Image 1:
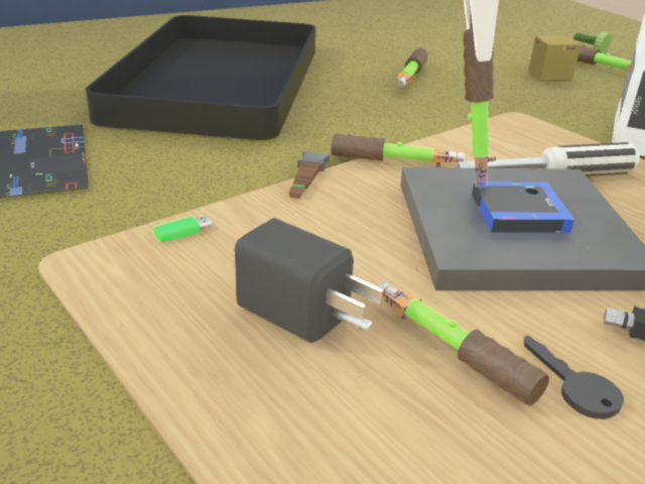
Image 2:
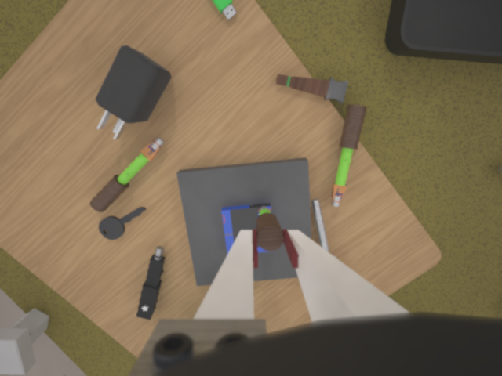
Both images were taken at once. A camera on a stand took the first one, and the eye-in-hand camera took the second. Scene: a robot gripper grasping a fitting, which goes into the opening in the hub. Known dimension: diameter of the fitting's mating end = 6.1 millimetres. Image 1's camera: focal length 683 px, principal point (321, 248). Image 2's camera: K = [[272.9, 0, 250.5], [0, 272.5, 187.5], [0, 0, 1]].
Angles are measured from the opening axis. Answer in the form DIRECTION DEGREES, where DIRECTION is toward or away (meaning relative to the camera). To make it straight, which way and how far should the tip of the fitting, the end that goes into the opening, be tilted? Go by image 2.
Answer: toward 10
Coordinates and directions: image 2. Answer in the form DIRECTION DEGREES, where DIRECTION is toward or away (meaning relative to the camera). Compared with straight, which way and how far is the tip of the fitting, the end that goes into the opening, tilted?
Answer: away 10
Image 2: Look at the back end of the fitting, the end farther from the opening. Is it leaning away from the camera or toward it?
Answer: Toward it
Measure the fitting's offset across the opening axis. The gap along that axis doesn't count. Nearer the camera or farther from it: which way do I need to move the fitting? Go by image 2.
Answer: Farther from it.
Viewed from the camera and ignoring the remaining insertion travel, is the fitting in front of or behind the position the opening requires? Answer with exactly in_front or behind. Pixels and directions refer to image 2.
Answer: in_front
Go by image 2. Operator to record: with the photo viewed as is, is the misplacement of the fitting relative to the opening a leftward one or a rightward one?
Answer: Rightward
